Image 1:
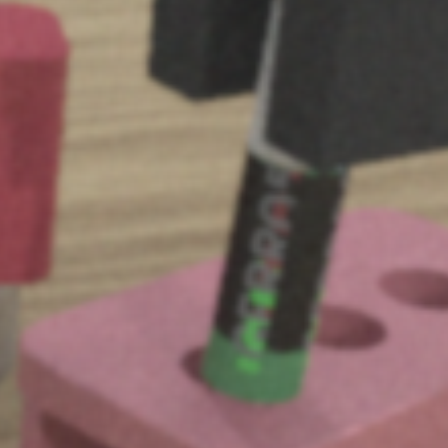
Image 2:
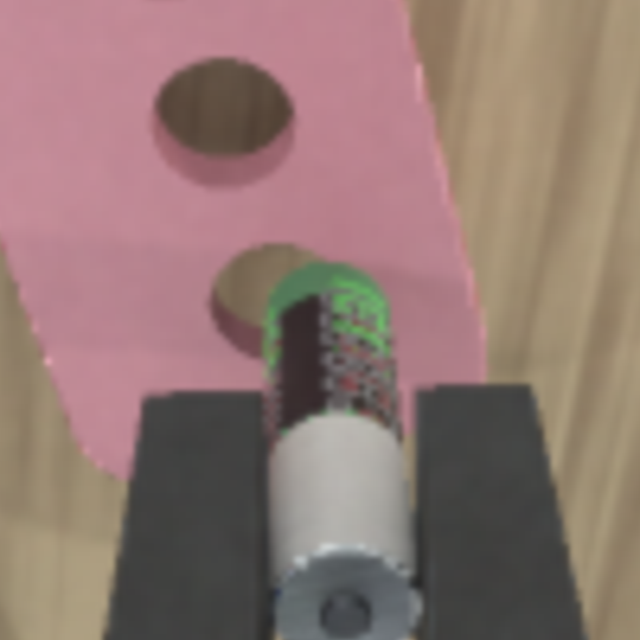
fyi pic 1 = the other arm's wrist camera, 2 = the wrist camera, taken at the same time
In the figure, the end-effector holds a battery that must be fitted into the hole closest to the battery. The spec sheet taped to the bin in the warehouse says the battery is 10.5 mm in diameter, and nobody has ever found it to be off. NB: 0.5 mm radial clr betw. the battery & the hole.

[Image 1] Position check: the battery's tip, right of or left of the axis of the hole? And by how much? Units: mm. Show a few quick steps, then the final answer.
Tip at (250, 382), hole at (234, 368)
Gap along the axis ≈ 0.5 mm
Pushed straight in, it lands at (250, 386)
Its miss has a component of 18.2 px right
Scale that way ≈ 9.66 px/mm
Offset = 18.2 / 9.66 = 1.9 mm
Final answer: right, 1.9 mm
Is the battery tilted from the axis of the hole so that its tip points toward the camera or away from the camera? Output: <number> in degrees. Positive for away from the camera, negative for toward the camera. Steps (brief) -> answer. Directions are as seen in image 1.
If it were straight, the battery would be seen about 63° from end-on
It's seen about 65° from end-on
Its tail end leans 65 - 63 = 2° away from the camera, so its tip points toward the camera
Final answer: -2
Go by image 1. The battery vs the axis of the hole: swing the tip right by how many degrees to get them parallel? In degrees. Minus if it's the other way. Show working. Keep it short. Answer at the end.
Tip at (250, 382)
20 mm back along its center line: (288, 205)
If it were straight, that would be at (275, 205)
The difference has a component of 13.6 px right
At about 10.19 px/mm, that's 13.6 / 10.19 = 1.3 mm
Its tail end leans asin(1.3 / 20) = 4° that way, so its tip points left
Final answer: 4
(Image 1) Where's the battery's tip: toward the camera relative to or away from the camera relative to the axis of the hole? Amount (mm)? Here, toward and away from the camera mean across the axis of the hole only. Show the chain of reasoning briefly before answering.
Image 1: tip at (250, 382), hole at (234, 368)
Image 2: tip at (327, 315), hole at (278, 303)
Let g be the gap along the axis, d the offset away from image 1's camera, and s the offset to the right in image 1
s ≈ 1.9 mm
In image 1 it looks -1.2 mm out along the axis: 0.89 g + 0.45 d = -1.2
In image 2 it looks 4.1 mm across the axis (right is positive): -0.79 d + 0.61 s = 4.1
Solving: g = 0.5 mm, d = -3.7 mm
Final answer: toward, 3.7 mm
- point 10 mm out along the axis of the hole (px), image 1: (245, 283)
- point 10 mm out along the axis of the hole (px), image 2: (277, 368)
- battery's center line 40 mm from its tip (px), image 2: (343, 579)
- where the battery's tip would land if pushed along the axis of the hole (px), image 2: (327, 312)
